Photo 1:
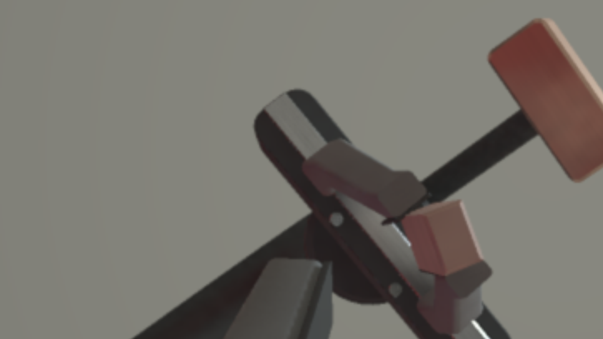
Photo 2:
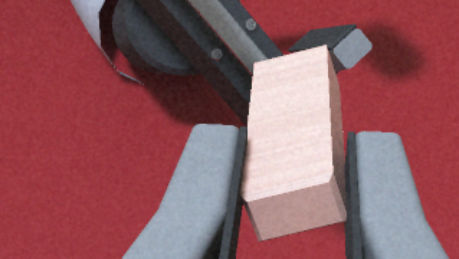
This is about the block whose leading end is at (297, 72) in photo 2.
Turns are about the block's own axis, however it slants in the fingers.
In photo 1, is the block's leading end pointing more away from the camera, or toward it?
Toward
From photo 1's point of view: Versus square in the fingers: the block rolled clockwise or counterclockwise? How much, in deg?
19° clockwise
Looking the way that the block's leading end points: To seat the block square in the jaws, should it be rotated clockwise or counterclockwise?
Clockwise
